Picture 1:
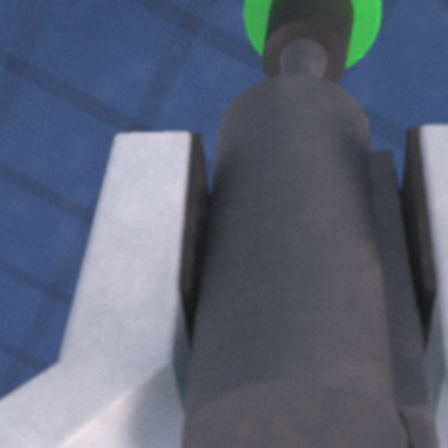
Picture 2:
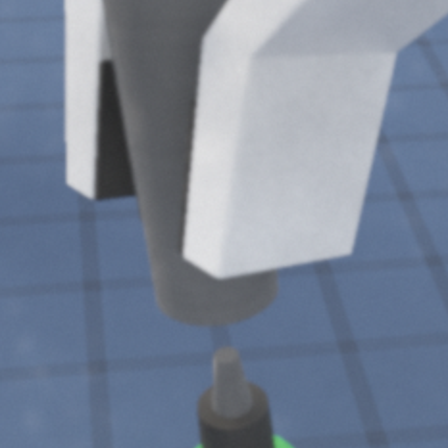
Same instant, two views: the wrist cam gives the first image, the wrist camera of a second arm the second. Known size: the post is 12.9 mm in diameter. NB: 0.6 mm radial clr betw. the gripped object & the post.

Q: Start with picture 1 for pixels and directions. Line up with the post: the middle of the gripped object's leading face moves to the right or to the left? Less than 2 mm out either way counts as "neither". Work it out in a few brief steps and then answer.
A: Leading end at (293, 140), post at (297, 94)
Gap along the axis ≈ 11.6 mm
Pushed straight on, it lands at (300, 95)
Its miss has a component of 2.8 px to the right
Scale that way ≈ 7.81 px/mm
Offset = 2.8 / 7.81 = 0.4 mm
So: neither

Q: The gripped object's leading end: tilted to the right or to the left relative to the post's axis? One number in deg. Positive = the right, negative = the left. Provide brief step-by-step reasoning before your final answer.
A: Leading end at (293, 140)
30 mm back along its center line: (293, 311)
If it were straight, that would be at (267, 298)
The difference has a component of 27.8 px to the right
At about 10.77 px/mm, that's 27.8 / 10.77 = 2.6 mm
Its tail end leans asin(2.6 / 30) = 5° that way, so its leading end points to the left
So: -5

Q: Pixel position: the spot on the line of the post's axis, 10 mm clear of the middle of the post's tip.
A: (291, 132)

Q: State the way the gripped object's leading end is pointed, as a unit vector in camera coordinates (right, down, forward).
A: [0.10, -0.60, 0.80]

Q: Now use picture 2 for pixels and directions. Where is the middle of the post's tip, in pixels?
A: (226, 354)

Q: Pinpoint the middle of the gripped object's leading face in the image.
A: (217, 293)

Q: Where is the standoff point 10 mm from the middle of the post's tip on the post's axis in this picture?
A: (219, 303)

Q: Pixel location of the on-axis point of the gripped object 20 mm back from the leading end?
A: (201, 167)

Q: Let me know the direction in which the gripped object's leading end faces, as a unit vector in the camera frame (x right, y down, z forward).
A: [0.09, 0.79, 0.60]

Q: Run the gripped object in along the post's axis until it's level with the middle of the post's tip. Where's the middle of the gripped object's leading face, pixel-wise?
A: (225, 353)

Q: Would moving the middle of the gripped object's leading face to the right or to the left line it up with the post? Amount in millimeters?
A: 0.1 mm right

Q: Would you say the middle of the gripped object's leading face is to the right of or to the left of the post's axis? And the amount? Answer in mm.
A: 0.1 mm left
